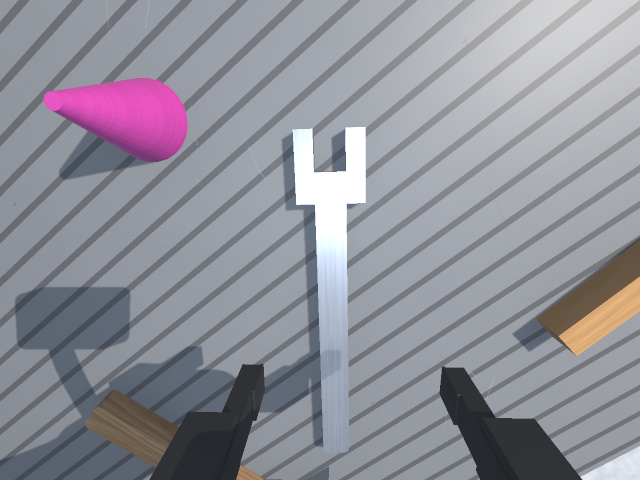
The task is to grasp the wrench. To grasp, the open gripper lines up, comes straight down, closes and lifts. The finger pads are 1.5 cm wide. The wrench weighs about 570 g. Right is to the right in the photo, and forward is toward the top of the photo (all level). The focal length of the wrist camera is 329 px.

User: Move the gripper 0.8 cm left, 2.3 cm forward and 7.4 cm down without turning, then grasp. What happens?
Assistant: The fingers miss it, and close on air.

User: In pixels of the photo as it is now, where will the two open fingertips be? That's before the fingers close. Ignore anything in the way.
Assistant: (273, 279) and (397, 280)

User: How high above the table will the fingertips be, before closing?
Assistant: 1.6 cm
